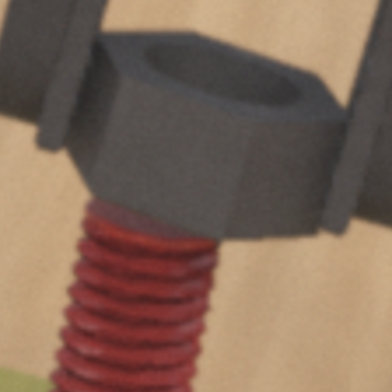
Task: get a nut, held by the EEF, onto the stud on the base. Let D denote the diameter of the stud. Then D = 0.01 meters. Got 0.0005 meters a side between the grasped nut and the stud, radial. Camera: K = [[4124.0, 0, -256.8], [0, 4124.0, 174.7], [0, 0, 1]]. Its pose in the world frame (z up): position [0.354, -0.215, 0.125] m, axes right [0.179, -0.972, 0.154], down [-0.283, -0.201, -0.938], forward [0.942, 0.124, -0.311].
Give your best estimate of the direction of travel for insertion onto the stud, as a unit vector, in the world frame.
[0.00, 0.00, -1.00]
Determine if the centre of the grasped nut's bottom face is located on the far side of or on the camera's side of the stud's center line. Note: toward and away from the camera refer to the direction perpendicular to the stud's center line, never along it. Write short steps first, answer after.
Leading end at [187, 192], stud at [155, 214]
Gap along the axis ≈ 2.6 mm
Pushed straight on, it lands at [179, 229]
Its miss has a component of 10.5 px towards the camera
Scale that way ≈ 4.56 px/mm
Offset = 10.5 / 4.56 = 2.3 mm
So: camera's side
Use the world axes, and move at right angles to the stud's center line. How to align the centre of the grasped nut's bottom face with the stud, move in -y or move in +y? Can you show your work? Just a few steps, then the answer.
Move right ≈ -1.8 mm, along [0.02, -1.00, 0.00]
Move away from the camera ≈ 2.3 mm, along [1.00, 0.02, 0.00]
y: -1.8 × -1.0 + 2.3 × 0.02 = 1.8 mm
So: +y
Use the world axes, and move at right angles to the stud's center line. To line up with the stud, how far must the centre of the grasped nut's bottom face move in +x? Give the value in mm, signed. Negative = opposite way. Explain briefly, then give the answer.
Move right ≈ -1.8 mm, along [0.02, -1.00, 0.00]
Move away from the camera ≈ 2.3 mm, along [1.00, 0.02, 0.00]
x: -1.8 × 0.02 + 2.3 × 1.0 = 2.3 mm
So: 2.3
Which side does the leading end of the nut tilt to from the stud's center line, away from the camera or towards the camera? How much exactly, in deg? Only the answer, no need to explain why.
0 deg
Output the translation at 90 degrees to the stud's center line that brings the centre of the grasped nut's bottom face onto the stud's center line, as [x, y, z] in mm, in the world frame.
[2.3, 1.8, 0.0]
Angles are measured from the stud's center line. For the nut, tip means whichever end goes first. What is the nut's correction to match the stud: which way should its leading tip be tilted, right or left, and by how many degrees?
Right, 5 degrees
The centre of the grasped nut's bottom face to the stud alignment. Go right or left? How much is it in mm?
left, 1.8 mm
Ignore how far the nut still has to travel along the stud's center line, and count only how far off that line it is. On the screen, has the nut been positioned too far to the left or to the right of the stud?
It has been positioned too far to the right.
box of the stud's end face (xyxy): [85, 189, 225, 240]
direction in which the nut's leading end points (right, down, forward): [-0.24, 0.92, 0.32]
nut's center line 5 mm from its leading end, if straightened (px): [201, 121]
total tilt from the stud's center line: 5 deg
